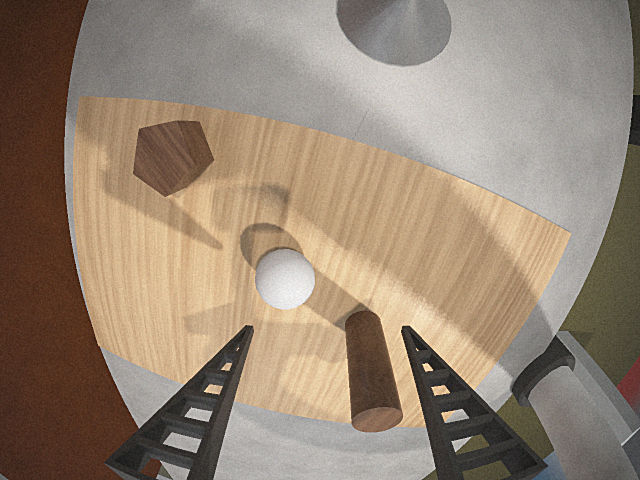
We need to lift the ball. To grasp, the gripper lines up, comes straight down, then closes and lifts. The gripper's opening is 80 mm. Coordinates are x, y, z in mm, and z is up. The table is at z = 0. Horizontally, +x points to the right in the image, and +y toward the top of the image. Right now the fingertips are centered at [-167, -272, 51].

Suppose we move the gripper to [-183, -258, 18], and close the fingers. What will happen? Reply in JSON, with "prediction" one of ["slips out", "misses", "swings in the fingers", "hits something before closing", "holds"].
{"prediction": "holds"}
